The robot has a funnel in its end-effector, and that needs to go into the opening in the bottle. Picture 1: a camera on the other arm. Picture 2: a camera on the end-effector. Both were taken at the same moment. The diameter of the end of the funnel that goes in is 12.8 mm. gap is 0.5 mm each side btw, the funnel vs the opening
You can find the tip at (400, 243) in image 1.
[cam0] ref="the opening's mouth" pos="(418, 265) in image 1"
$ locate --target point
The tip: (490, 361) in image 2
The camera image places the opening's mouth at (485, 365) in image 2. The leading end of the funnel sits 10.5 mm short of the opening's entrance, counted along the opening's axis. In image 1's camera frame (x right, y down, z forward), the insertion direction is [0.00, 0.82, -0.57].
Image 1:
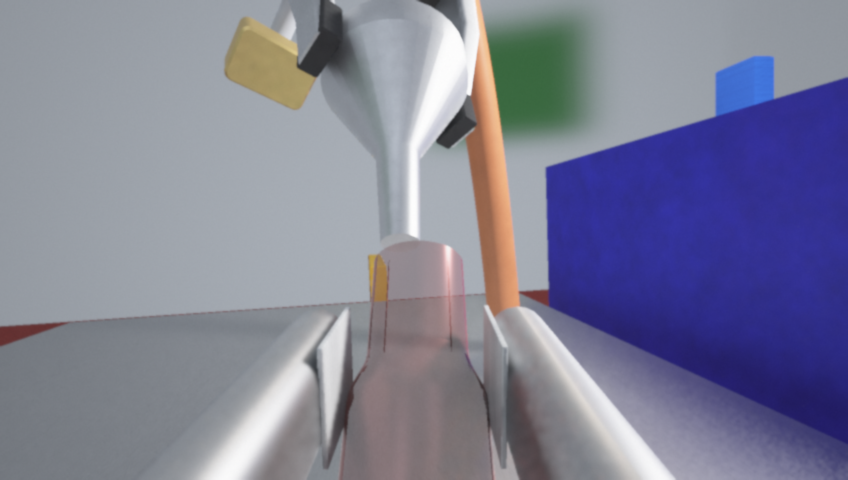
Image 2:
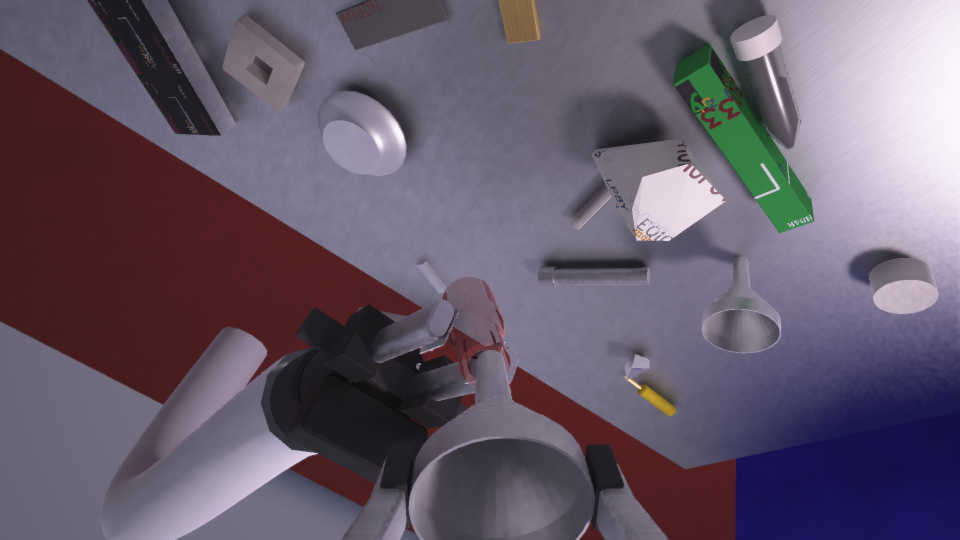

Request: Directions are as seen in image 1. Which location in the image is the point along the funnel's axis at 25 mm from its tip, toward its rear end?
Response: (397, 166)
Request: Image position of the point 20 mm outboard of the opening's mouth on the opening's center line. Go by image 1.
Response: (419, 198)
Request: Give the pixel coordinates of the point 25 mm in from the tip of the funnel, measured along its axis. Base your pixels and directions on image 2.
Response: (493, 404)
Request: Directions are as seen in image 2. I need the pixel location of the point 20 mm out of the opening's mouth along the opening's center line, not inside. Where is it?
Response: (493, 394)
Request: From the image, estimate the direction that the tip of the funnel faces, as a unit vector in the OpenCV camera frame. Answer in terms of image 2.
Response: [-0.02, -0.41, 0.91]
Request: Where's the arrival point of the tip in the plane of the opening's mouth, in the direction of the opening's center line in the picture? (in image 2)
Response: (486, 347)
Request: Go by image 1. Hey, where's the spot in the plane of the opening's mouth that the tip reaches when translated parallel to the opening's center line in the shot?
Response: (398, 279)
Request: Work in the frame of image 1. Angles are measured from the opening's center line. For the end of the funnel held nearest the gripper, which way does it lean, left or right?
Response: left
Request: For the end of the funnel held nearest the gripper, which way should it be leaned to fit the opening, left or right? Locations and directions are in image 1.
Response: right
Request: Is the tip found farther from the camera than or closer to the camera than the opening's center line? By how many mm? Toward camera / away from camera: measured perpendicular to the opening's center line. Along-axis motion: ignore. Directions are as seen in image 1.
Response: 7 mm farther
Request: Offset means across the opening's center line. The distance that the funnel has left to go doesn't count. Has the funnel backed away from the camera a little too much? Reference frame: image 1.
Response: Yes
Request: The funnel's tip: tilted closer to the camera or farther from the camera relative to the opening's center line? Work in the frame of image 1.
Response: Farther
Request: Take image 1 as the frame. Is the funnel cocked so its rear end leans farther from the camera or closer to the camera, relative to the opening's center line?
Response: Closer
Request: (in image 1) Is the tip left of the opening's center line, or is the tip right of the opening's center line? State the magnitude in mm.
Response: 5 mm left
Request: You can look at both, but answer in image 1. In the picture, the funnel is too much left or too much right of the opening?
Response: Too much left
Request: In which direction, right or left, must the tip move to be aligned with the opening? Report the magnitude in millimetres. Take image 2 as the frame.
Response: 2 mm left
